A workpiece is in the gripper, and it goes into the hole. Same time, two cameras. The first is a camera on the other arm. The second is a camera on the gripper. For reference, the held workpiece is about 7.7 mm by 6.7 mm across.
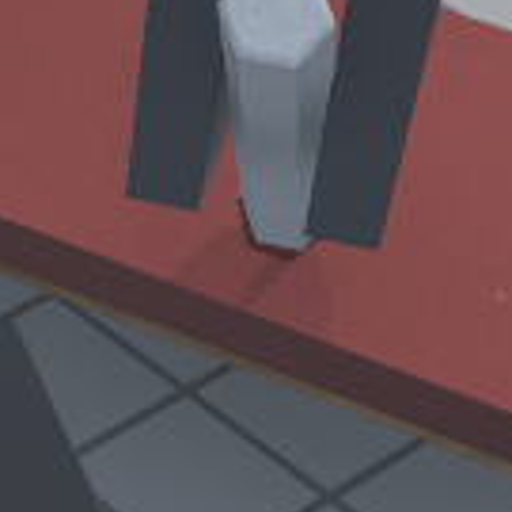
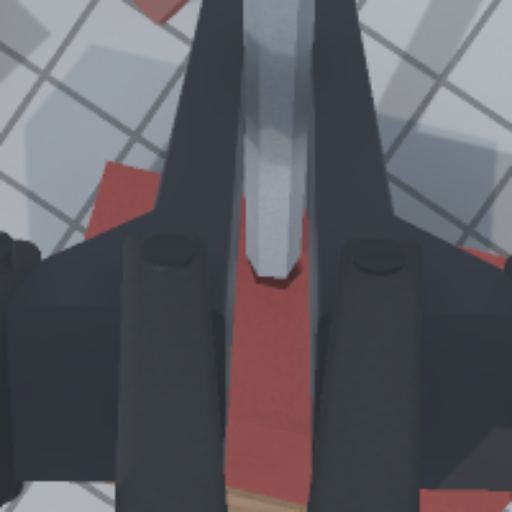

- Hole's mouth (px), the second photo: [275, 262]
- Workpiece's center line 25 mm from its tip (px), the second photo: [274, 177]
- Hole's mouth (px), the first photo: [282, 216]
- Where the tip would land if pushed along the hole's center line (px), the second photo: [270, 262]
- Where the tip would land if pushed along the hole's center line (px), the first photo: [290, 216]
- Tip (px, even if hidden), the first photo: [286, 209]
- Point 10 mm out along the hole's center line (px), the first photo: [266, 190]
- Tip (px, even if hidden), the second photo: [273, 255]
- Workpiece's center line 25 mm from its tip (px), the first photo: [283, 154]
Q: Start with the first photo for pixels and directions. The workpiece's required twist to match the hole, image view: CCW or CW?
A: CW
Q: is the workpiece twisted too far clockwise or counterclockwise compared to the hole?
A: counterclockwise
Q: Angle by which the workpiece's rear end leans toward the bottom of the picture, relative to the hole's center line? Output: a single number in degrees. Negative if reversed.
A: 3
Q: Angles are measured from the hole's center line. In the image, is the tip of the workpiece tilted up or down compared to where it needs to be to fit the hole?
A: up
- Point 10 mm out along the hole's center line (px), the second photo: [285, 235]
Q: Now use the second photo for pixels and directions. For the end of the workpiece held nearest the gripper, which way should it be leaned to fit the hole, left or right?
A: right
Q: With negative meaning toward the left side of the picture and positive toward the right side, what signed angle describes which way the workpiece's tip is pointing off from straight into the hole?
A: +7°
